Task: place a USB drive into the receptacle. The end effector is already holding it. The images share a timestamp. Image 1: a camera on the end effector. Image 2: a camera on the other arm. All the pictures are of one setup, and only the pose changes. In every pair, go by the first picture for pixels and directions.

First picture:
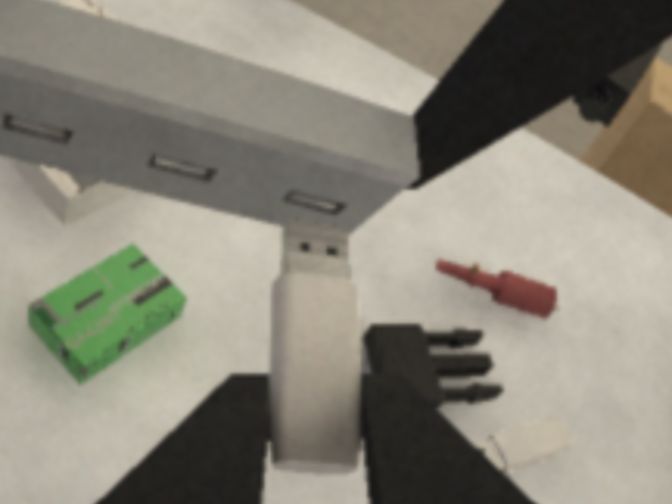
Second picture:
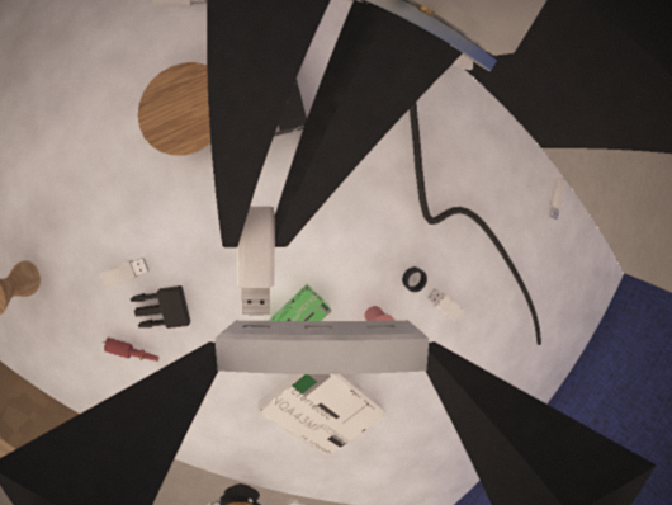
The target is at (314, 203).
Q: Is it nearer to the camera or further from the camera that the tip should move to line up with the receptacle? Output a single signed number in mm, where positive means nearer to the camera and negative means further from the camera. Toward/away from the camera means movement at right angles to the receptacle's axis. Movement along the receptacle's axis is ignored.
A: 0.0
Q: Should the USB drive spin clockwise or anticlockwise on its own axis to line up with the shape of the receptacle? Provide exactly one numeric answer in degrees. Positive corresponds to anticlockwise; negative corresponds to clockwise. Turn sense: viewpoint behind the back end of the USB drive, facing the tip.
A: -10
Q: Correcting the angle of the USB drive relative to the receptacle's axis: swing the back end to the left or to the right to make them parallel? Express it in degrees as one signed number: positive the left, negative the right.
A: 0
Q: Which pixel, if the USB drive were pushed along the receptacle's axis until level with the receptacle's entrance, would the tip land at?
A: (314, 203)

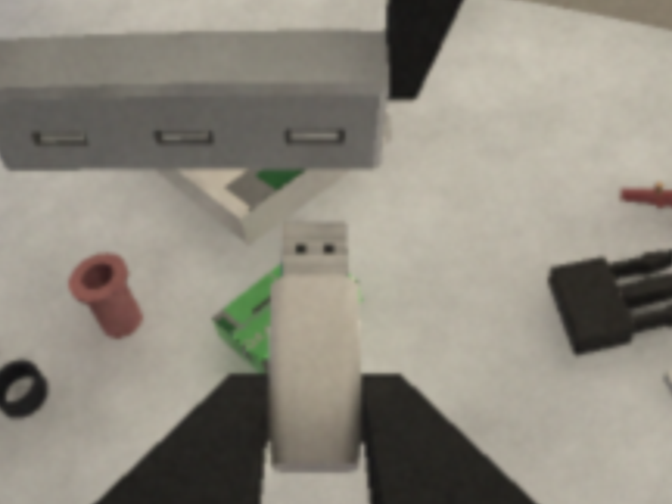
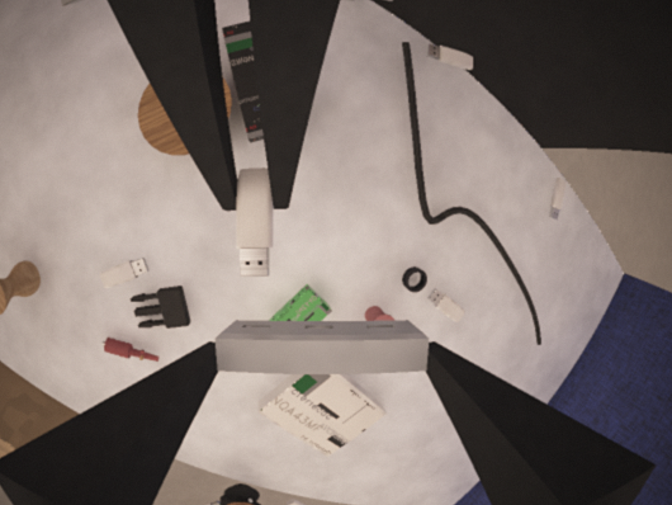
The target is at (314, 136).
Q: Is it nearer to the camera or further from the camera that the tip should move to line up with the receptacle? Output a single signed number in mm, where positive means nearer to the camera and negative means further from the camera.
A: 0.0
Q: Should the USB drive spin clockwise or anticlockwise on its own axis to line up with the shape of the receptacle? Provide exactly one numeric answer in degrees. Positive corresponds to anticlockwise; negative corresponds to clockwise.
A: 0
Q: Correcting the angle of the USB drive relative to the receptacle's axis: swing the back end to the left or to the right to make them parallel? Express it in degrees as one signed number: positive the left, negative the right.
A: 0
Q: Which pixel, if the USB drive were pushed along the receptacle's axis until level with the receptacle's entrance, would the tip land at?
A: (314, 136)

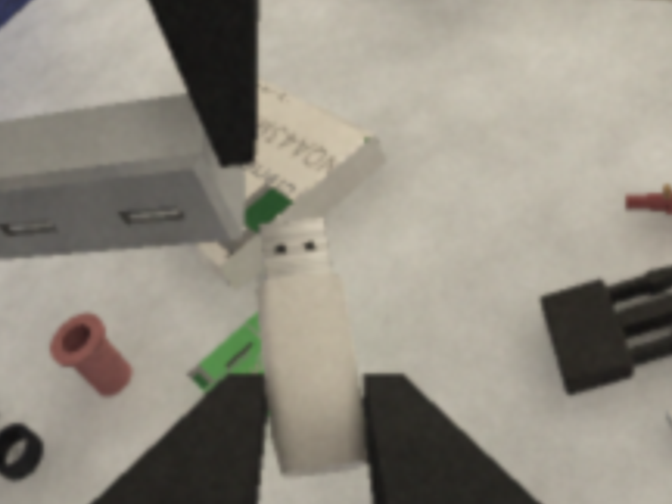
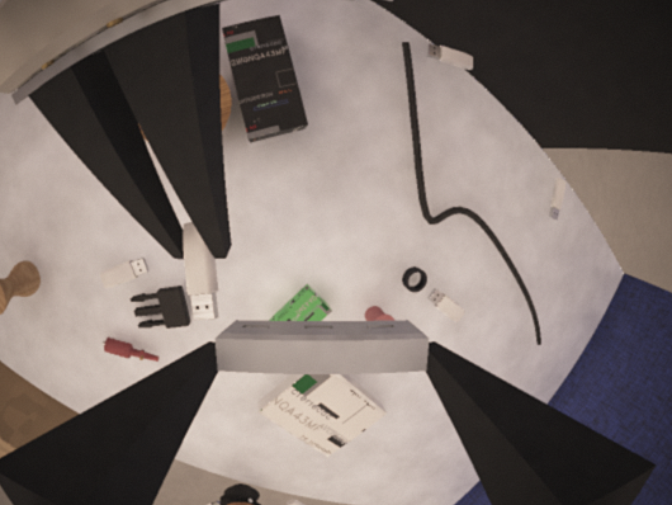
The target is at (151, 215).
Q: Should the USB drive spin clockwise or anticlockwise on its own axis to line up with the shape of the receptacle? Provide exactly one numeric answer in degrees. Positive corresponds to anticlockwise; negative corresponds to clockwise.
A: 10
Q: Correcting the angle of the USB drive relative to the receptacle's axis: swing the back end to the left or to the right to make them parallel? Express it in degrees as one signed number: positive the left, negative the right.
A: 8
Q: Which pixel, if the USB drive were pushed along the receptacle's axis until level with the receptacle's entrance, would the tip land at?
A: (291, 220)
